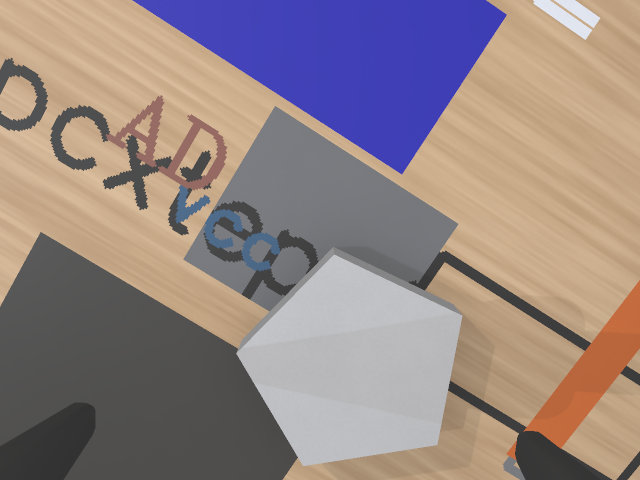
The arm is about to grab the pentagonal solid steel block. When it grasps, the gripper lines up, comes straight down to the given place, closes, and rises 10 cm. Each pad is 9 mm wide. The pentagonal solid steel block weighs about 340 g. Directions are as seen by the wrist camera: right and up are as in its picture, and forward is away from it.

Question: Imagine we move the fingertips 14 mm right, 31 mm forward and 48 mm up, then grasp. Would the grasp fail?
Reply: Yes

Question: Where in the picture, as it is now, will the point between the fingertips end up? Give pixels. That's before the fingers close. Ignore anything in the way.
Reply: [351, 245]

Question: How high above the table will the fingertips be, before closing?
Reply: 9 mm
